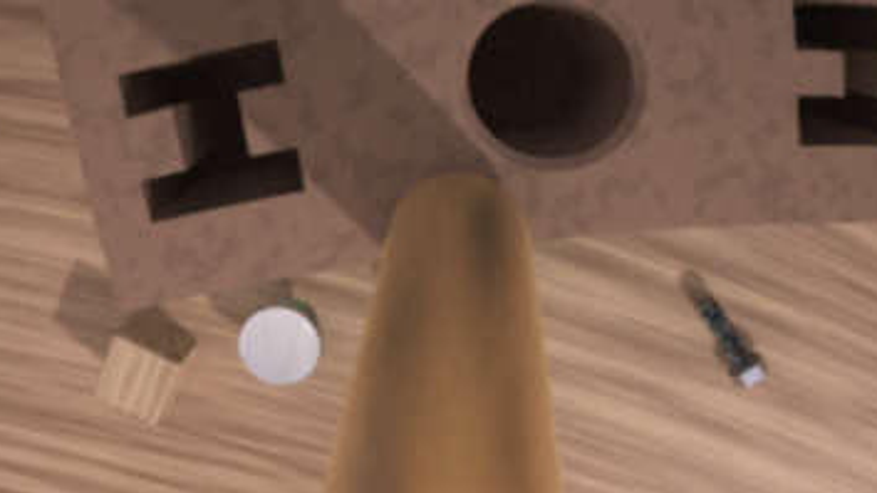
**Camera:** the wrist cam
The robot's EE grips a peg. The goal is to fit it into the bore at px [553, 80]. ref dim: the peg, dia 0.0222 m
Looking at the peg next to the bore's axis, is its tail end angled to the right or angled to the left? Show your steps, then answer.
Tip at [459, 234]
50 mm back along its center line: [450, 378]
If it were straight, that would be at [501, 322]
The difference has a component of 48.1 px to the left
At about 8.89 px/mm, that's 48.1 / 8.89 = 5.4 mm
Its tail end leans asin(5.4 / 50) = 6° that way, so its tip points to the right
Answer: Left

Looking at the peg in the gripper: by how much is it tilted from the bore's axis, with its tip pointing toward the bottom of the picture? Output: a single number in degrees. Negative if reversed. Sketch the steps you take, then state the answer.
Tip at [459, 234]
50 mm back along its center line: [450, 378]
If it were straight, that would be at [501, 322]
The difference has a component of 57.9 px toward the bottom of the picture
At about 8.34 px/mm, that's 57.9 / 8.34 = 6.9 mm
Its tail end leans asin(6.9 / 50) = 8° that way, so its tip points toward the top of the picture
Answer: -8

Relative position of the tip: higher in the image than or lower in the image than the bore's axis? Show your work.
Tip at [459, 234], bore at [553, 80]
Gap along the axis ≈ 1.7 mm
Pushed straight in, it lands at [458, 232]
Its miss has a component of 155.2 px toward the bottom of the picture
Scale that way ≈ 6.05 px/mm
Offset = 155.2 / 6.05 = 25.7 mm
Answer: Lower

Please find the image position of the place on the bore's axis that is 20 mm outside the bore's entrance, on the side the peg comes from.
[580, 86]
